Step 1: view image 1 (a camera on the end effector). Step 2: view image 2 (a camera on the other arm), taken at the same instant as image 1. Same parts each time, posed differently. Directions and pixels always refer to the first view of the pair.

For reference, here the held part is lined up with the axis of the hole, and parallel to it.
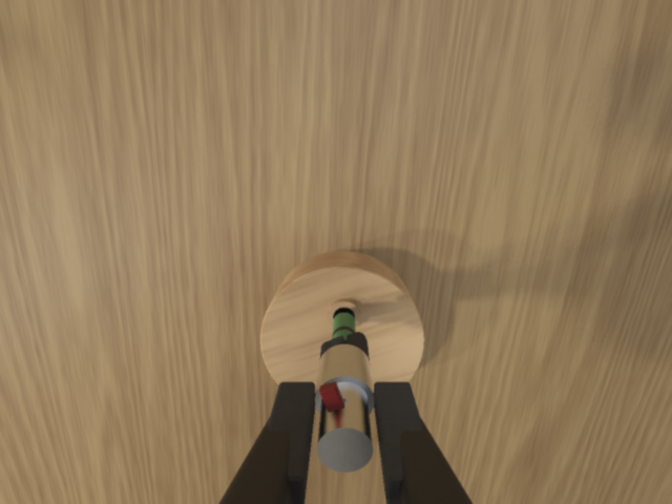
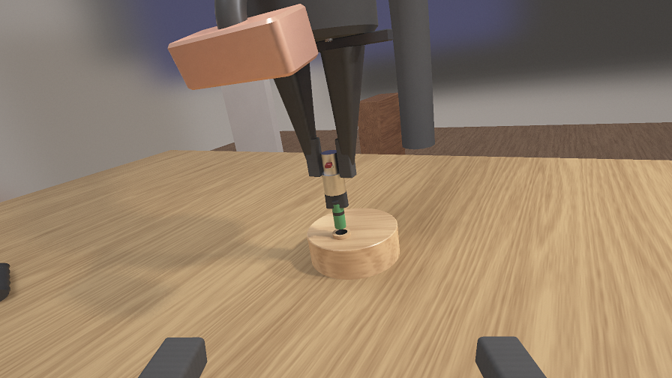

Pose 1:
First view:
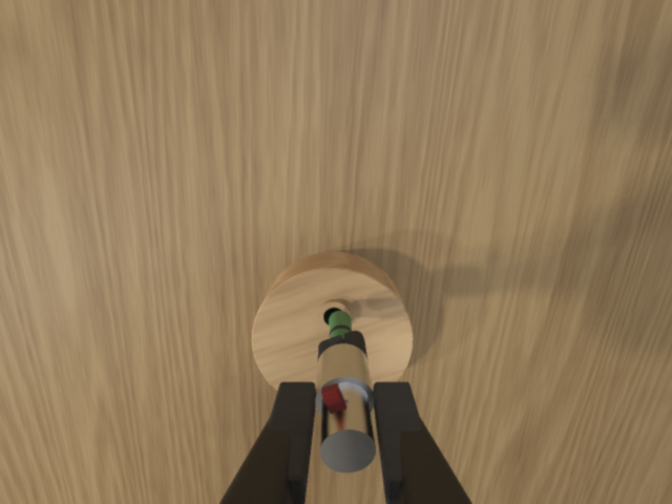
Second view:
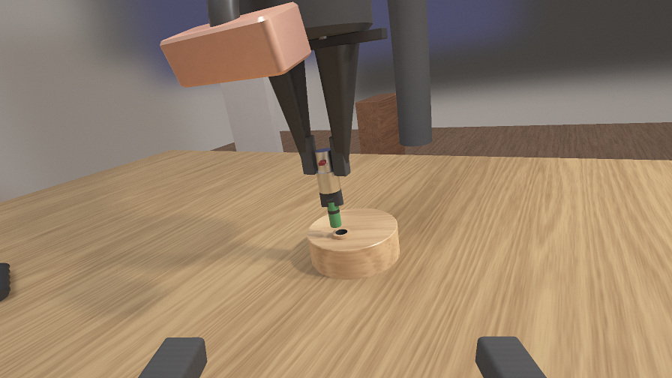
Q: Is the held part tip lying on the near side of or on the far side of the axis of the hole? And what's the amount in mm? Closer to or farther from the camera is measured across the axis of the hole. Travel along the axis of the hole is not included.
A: 2.0 mm to the near side
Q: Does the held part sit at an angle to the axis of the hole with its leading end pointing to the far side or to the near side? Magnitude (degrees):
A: 1 degree to the near side
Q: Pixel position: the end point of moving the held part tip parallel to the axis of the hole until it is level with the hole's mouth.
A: (340, 312)

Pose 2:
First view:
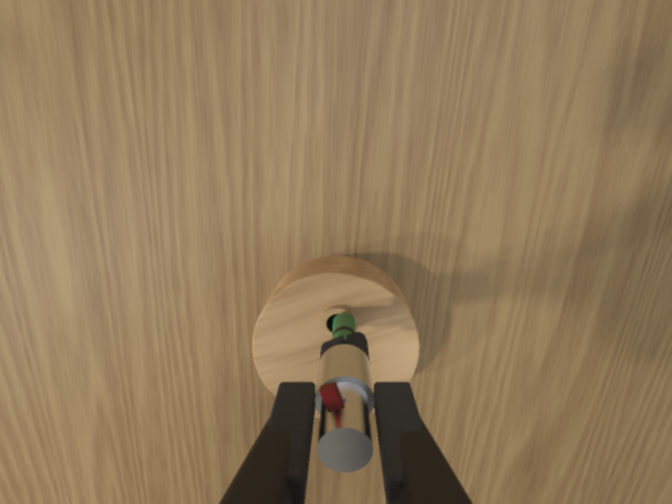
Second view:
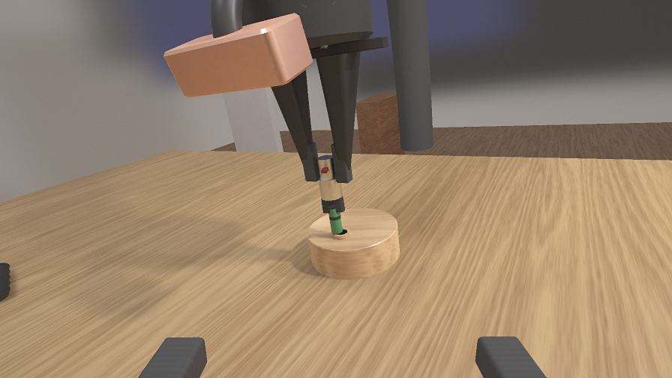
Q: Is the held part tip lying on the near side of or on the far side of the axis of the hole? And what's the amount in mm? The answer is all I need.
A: 1.5 mm to the near side
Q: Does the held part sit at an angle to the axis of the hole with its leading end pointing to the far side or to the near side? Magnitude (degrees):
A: 0 degrees
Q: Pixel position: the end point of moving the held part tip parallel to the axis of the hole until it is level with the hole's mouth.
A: (344, 320)

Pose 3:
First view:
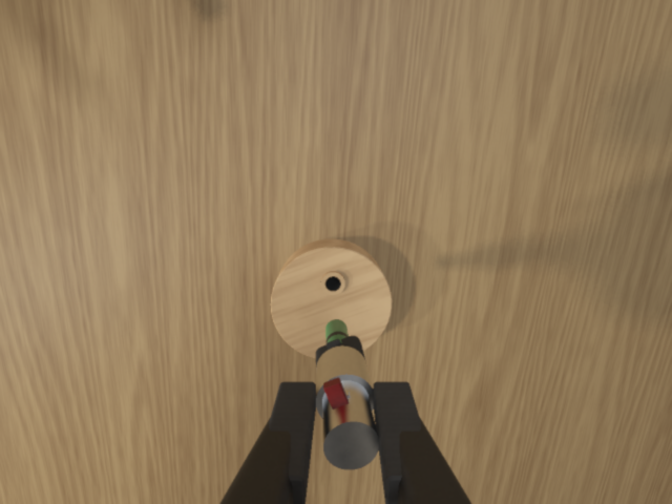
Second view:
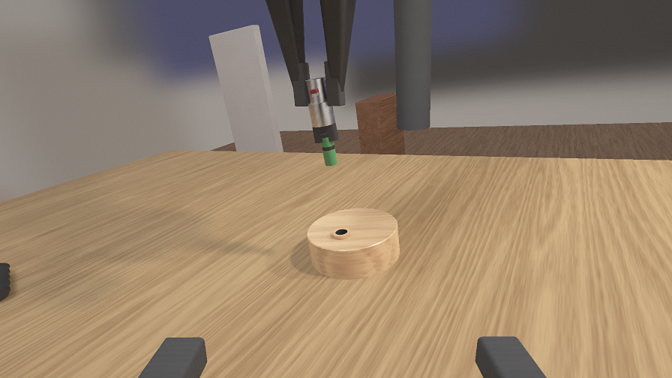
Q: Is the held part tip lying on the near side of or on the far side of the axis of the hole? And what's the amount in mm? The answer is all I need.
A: 0.0 mm
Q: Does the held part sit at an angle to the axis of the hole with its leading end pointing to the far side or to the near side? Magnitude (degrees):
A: 2 degrees to the far side
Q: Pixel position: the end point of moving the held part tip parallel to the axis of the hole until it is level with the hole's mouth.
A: (333, 284)

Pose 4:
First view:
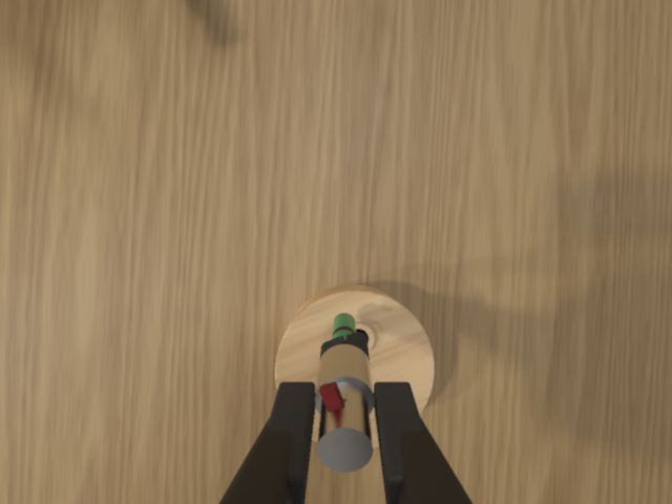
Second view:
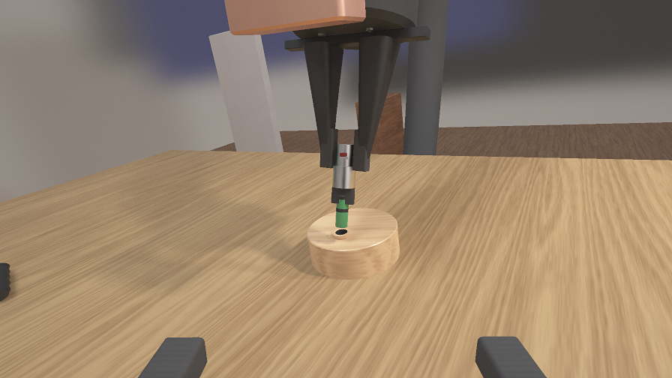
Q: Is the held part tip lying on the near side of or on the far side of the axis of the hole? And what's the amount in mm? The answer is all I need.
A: 11.9 mm to the near side
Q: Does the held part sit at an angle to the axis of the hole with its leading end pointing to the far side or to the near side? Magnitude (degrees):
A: 13 degrees to the near side
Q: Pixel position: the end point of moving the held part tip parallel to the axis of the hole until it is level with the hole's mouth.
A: (342, 316)

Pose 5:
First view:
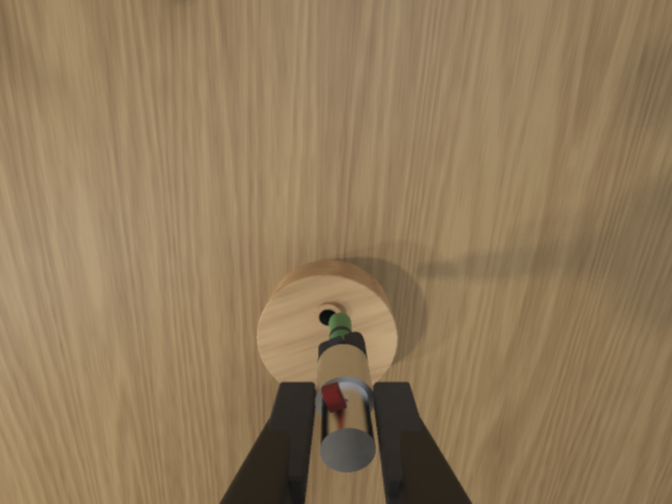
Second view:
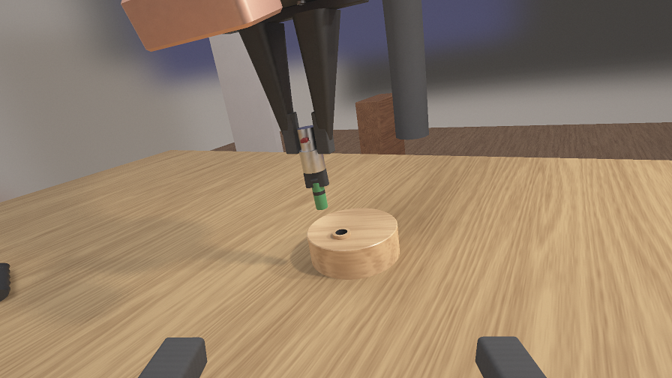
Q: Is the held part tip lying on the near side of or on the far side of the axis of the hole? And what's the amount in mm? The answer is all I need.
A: 11.5 mm to the near side
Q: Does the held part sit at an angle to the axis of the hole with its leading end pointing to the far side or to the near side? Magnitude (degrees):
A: 0 degrees
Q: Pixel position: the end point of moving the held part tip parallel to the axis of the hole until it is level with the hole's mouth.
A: (340, 296)
